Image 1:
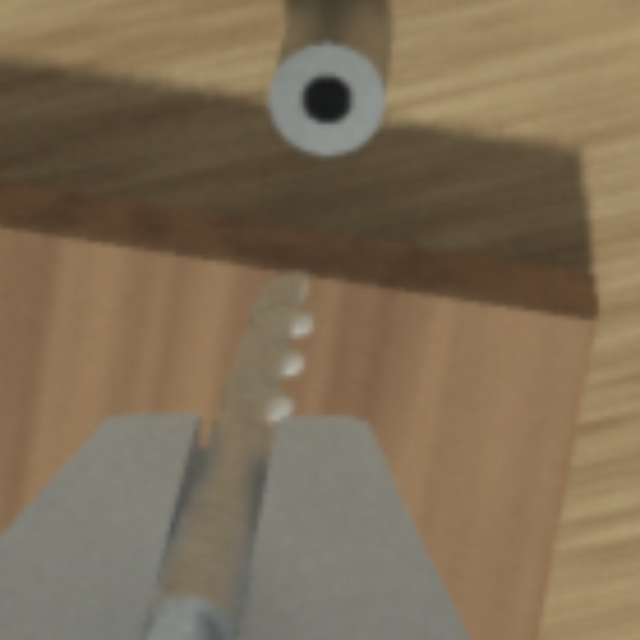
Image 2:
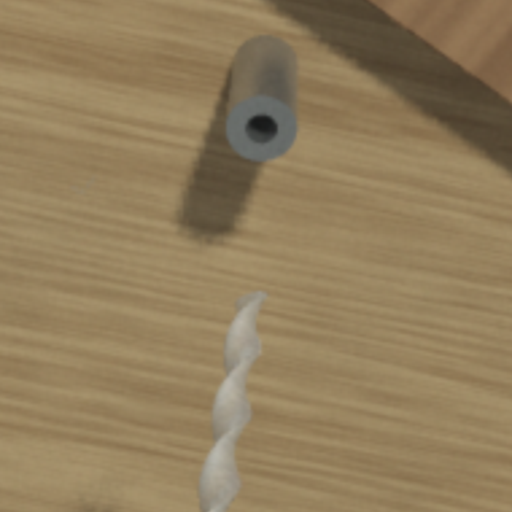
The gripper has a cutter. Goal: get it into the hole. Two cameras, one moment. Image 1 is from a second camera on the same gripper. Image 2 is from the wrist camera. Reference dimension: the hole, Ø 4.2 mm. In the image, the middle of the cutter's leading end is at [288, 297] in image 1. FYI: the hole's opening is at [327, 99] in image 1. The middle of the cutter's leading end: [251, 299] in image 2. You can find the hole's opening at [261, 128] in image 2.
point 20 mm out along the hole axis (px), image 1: [311, 180]
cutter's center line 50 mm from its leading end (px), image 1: [218, 533]
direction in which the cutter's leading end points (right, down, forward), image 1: [-0.01, -0.04, 1.00]
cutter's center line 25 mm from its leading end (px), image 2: [223, 462]
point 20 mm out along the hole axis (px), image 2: [257, 199]
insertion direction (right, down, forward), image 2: [0.05, -0.52, 0.85]
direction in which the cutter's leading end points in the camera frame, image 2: [0.12, -0.63, 0.77]
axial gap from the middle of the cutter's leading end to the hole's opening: 4.3 cm
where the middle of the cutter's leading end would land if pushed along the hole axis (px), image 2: [261, 129]
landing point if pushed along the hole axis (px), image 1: [327, 99]

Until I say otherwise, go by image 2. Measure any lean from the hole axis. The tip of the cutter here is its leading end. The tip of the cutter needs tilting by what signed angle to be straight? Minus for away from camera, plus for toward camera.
-8°

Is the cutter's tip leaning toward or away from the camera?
It's leaning toward the camera.

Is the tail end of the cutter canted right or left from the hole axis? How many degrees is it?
left, 4 deg
